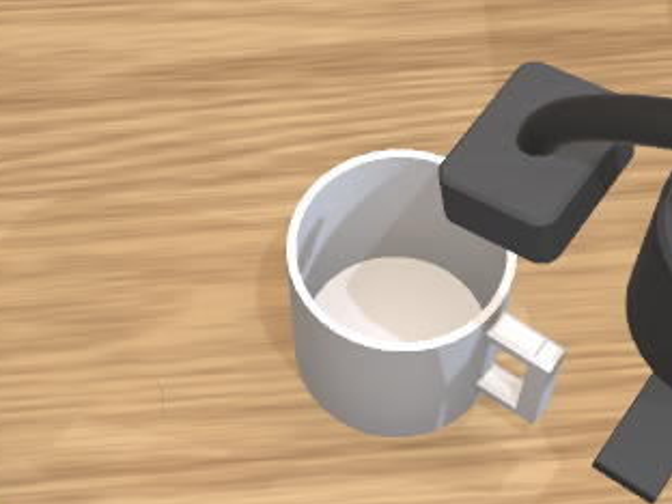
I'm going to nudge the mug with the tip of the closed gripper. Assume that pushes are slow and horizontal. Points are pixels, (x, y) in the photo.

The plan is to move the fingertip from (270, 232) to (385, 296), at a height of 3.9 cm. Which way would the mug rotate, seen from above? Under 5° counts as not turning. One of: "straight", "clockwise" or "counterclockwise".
straight
